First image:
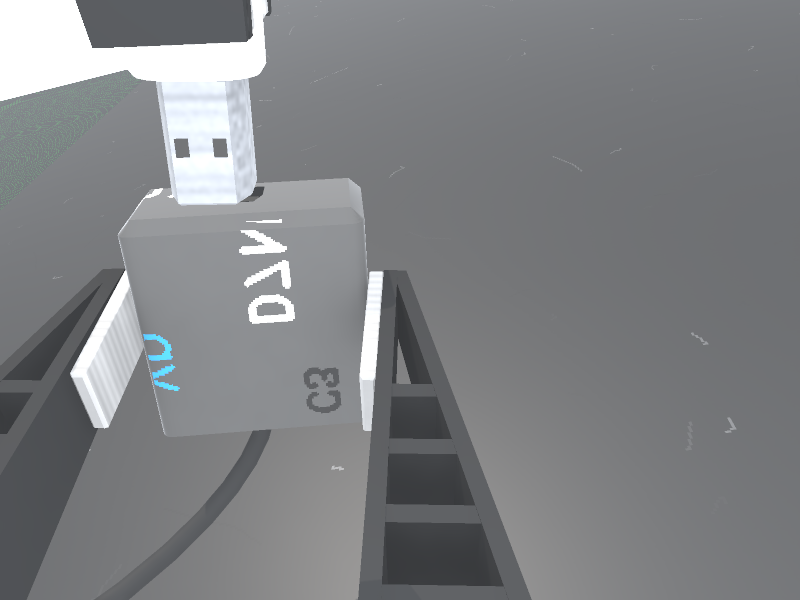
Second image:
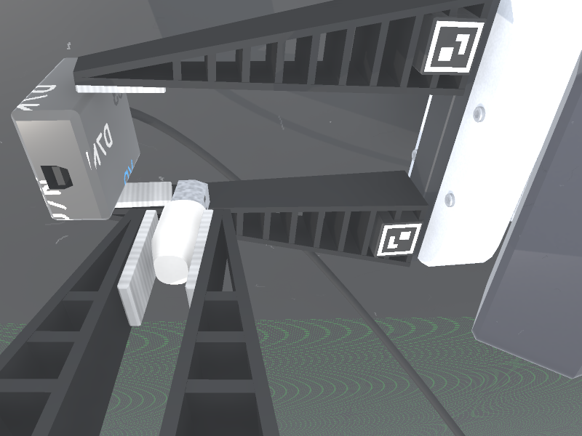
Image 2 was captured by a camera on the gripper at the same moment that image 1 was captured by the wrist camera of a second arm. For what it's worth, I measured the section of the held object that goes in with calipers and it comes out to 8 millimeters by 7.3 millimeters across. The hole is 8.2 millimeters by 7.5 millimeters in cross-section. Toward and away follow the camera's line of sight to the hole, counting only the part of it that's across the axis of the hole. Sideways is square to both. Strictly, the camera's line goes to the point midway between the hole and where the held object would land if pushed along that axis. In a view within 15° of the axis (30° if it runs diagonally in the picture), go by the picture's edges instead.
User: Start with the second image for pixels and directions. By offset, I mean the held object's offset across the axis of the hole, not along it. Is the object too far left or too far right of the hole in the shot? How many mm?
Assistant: Right, 34.2 mm
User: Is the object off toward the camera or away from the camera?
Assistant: toward the camera
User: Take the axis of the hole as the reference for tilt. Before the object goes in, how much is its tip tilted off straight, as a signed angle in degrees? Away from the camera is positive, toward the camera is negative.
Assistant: +2°
